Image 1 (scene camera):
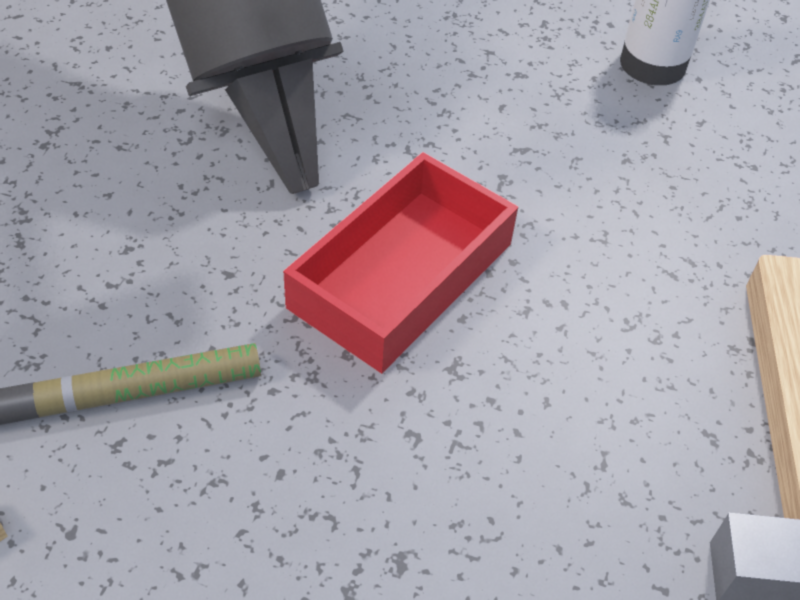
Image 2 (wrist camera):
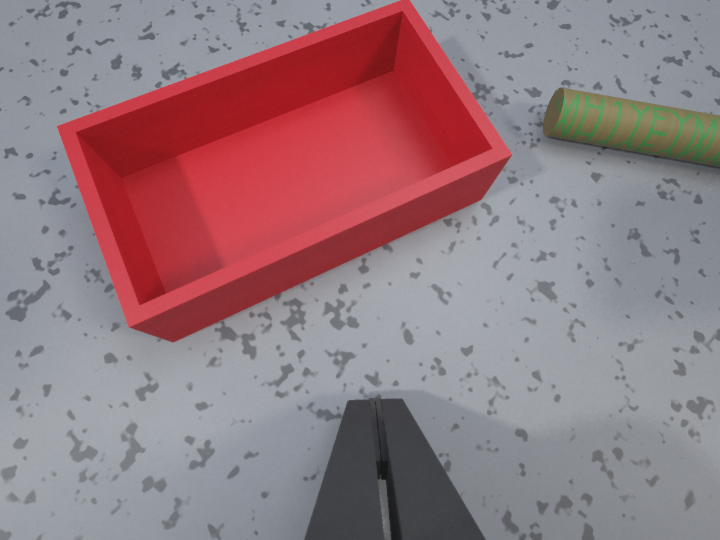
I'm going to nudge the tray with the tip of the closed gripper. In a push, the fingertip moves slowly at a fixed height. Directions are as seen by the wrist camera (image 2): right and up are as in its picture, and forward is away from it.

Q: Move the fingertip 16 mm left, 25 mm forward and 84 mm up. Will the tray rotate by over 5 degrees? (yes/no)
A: yes

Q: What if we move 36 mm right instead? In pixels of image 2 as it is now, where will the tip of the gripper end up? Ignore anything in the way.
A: [504, 407]

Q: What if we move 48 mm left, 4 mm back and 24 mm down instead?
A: [199, 501]

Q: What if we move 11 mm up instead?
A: [374, 367]
